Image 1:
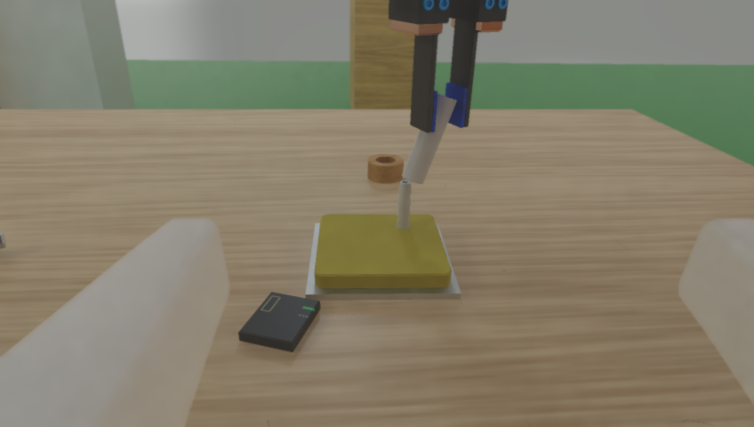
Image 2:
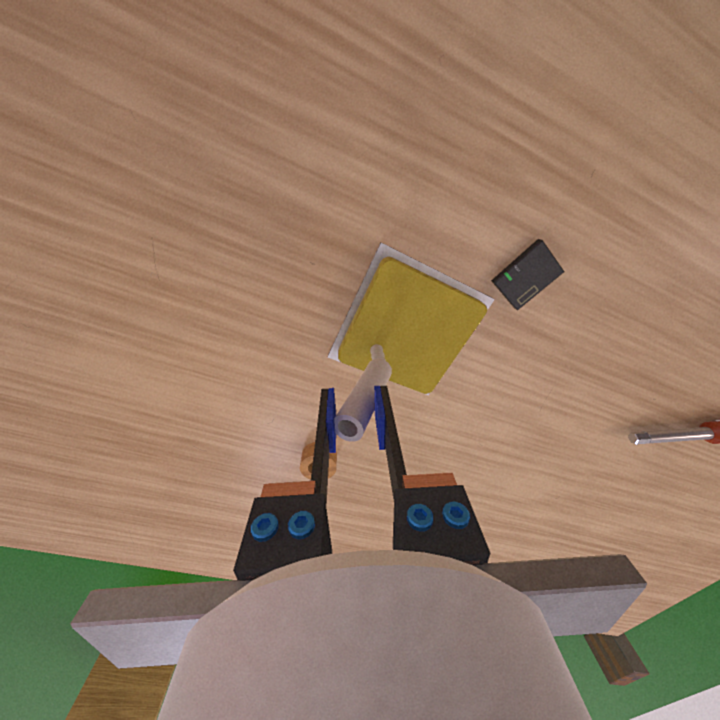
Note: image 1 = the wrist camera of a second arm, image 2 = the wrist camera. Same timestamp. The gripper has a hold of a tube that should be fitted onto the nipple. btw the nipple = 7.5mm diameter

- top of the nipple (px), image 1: (405, 182)
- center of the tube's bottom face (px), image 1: (412, 179)
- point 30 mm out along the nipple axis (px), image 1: (408, 128)
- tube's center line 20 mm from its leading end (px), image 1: (426, 144)
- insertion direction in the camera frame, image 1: [-0.02, 0.90, 0.44]
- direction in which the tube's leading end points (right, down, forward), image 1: [-0.35, 0.90, 0.27]
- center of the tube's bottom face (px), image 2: (379, 369)
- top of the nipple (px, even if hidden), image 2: (381, 374)
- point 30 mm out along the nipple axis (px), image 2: (389, 411)
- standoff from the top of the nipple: 3.0 mm
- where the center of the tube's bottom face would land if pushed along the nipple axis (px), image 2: (379, 366)
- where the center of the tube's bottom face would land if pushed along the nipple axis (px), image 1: (412, 184)
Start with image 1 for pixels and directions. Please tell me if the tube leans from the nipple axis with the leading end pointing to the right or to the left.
left
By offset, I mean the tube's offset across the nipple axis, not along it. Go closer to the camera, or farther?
Farther.
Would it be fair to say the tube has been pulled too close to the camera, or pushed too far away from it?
pulled
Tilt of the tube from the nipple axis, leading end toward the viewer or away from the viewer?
toward
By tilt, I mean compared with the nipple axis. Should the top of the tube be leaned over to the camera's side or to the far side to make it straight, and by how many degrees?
To the camera's side, 10 degrees.
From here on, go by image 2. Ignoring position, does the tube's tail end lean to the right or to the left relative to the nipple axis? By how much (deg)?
left, 20°
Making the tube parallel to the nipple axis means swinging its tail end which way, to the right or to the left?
right
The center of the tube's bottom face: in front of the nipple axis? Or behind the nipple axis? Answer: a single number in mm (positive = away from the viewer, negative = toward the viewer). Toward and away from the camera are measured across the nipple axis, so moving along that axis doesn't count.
-5.0
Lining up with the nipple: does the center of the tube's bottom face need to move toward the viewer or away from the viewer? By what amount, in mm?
away, 5.0 mm
